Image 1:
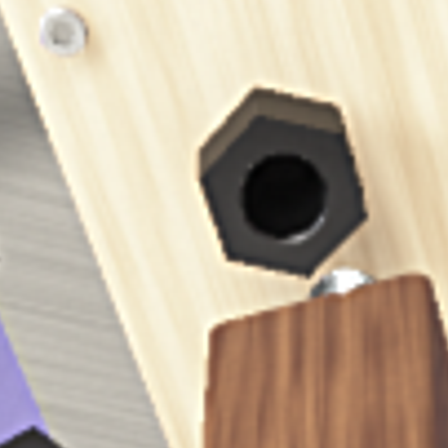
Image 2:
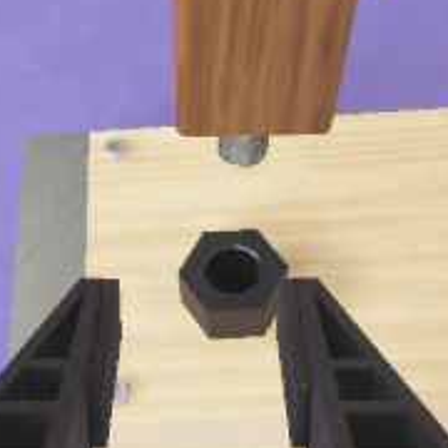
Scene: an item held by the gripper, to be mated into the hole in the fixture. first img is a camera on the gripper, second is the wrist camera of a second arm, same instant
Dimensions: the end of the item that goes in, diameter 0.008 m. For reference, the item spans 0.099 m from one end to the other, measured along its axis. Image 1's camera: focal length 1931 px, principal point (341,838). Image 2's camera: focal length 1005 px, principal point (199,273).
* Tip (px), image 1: (346,303)
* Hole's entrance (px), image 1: (283,198)
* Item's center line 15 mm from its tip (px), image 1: (346,385)
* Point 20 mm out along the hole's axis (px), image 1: (291,273)
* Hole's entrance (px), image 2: (232,269)
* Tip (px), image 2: (242,147)
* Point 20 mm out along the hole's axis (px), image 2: (229,196)
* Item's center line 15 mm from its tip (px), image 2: (248,83)
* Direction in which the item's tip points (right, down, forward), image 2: [-0.02, 0.48, 0.87]
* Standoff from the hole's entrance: 25.6 mm
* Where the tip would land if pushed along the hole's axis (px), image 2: (244,245)
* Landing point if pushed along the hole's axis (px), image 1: (331,206)

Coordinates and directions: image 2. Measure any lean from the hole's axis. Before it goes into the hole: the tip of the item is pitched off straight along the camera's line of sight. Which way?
Away from the lens

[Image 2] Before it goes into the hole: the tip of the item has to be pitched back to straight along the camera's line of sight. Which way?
Toward the lens

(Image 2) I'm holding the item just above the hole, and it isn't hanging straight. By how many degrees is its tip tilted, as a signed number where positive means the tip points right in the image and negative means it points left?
-4°

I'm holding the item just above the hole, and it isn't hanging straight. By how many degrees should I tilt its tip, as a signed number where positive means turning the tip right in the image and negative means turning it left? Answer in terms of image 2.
4°

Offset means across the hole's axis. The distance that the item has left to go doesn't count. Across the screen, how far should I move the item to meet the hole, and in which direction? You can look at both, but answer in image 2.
2.2 mm to the left

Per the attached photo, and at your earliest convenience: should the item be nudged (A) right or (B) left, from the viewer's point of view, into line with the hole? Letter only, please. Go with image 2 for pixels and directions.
B

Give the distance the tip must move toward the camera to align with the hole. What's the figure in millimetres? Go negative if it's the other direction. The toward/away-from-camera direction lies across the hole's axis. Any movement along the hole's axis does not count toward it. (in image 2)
4.7

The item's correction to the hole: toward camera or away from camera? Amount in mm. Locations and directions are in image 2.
Toward camera, 4.7 mm.
